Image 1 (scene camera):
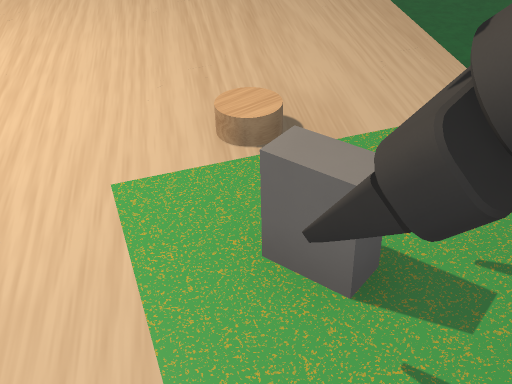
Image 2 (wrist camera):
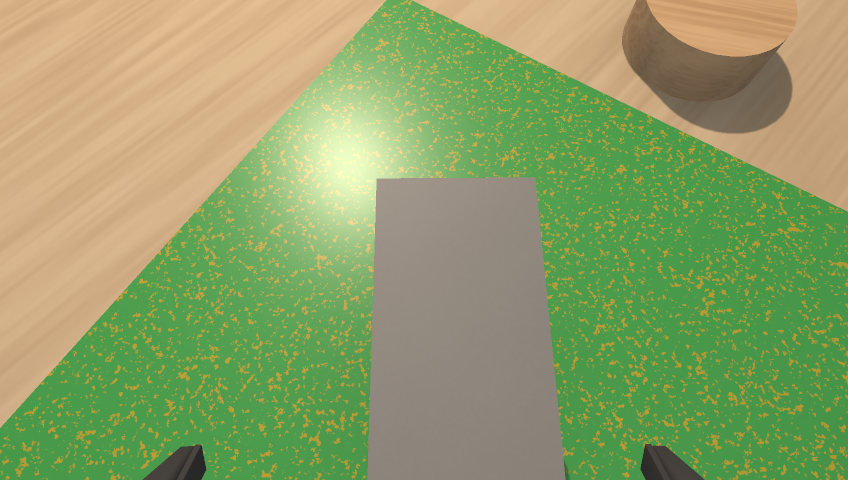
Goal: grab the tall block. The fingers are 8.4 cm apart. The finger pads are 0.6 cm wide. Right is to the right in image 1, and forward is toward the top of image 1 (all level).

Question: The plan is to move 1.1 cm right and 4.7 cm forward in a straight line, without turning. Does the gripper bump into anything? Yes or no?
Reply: Yes
